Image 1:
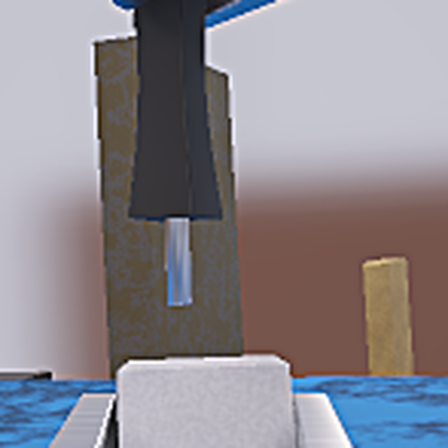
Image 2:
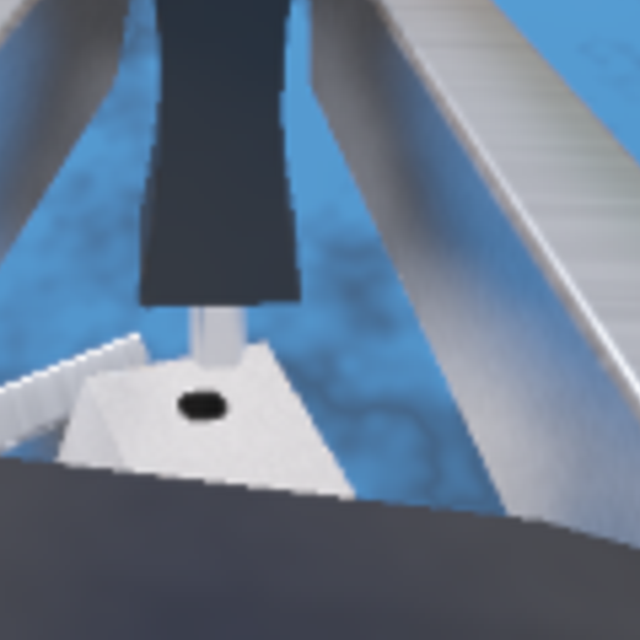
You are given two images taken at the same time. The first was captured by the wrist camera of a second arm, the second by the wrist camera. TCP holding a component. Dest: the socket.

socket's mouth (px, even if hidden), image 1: (164, 371)
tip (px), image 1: (179, 304)
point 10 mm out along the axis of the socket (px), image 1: (161, 306)
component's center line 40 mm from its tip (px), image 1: (171, 42)
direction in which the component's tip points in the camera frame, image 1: [0.04, 1.00, -0.09]
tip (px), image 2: (217, 356)
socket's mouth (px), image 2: (203, 405)
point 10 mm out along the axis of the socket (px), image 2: (233, 323)
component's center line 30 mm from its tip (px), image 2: (220, 111)
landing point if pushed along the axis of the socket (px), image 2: (189, 434)
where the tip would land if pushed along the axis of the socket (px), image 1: (182, 366)

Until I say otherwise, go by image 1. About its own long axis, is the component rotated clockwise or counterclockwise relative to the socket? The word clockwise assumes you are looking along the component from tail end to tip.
clockwise

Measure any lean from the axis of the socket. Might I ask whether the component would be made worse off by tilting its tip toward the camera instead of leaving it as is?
No

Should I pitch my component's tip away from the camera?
No.

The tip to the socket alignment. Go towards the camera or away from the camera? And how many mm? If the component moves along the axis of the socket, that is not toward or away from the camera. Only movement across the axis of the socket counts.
away, 2.7 mm

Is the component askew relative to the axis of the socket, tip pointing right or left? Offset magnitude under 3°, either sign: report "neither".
neither

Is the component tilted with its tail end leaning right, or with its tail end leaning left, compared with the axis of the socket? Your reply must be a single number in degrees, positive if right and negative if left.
1

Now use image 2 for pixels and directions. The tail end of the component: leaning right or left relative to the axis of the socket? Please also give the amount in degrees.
left, 13°

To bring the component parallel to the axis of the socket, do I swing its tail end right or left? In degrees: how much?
right, 13°
